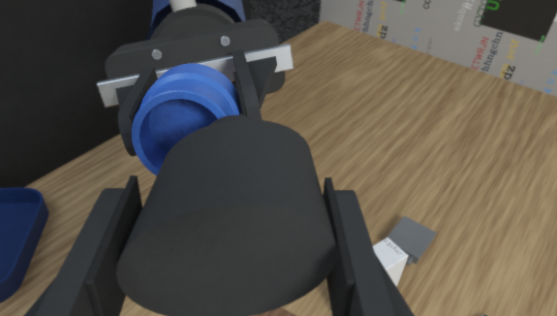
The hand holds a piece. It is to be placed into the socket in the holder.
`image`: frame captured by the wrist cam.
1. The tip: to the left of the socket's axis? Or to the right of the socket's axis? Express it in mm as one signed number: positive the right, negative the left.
17
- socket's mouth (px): [182, 140]
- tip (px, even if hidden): [238, 147]
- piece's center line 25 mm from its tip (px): [234, 183]
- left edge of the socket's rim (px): [140, 128]
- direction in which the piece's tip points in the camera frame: [-0.04, -0.45, 0.89]
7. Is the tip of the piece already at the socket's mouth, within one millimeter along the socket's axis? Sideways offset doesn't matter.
yes
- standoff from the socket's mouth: 0 mm
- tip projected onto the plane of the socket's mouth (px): [238, 147]
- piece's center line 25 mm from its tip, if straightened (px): [234, 183]
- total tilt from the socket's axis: 1°
